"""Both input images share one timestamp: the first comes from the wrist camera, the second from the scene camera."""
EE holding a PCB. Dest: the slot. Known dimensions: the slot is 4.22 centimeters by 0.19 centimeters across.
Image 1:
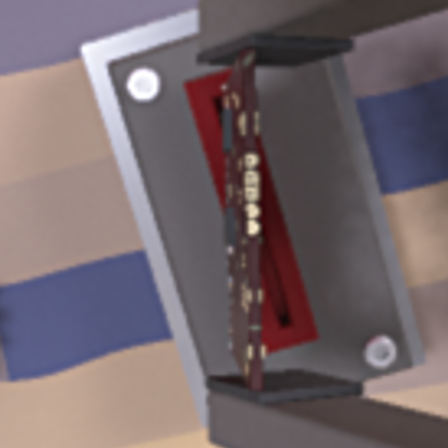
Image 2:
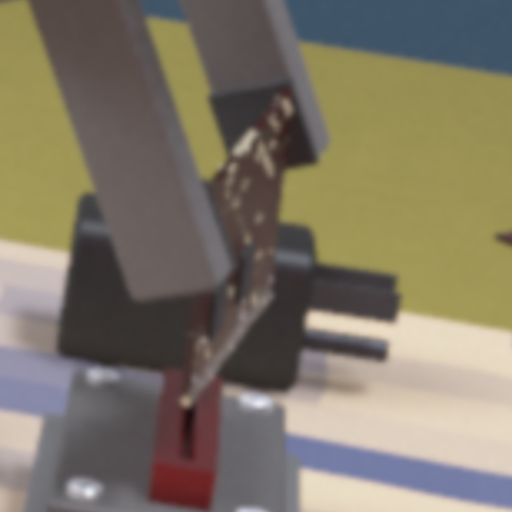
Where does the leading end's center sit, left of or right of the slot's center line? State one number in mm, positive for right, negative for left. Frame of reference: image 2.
4
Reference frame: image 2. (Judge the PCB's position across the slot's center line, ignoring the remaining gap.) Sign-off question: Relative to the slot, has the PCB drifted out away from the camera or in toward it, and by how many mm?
In toward the camera, 3 mm
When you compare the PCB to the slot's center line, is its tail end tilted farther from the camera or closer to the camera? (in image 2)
closer
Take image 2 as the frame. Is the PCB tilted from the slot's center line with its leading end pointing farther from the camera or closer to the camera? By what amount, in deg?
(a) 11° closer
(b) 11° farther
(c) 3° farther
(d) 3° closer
b
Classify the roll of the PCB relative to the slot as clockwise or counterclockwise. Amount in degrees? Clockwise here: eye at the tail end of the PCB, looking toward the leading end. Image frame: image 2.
16° clockwise
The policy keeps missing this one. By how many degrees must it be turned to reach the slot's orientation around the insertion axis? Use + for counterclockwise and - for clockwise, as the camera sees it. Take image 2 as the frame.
16°
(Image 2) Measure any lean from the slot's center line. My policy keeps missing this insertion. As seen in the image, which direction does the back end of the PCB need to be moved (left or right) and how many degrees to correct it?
Right, 3 degrees
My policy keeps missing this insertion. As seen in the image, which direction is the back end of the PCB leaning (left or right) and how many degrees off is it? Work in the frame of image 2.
Left, 3 degrees
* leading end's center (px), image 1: (231, 219)
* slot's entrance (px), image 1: (253, 214)
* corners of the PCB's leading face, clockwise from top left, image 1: (223, 90), (233, 90), (239, 349), (229, 349)
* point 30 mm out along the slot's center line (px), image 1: (271, 254)
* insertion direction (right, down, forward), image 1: [0.04, -0.18, 0.98]
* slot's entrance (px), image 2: (189, 418)
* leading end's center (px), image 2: (226, 351)
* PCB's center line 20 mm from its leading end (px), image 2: (238, 244)
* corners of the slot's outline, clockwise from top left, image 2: (187, 378), (198, 380), (192, 460), (180, 458)
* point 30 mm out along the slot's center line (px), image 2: (218, 248)
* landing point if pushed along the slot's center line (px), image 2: (213, 428)
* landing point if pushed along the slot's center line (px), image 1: (226, 203)
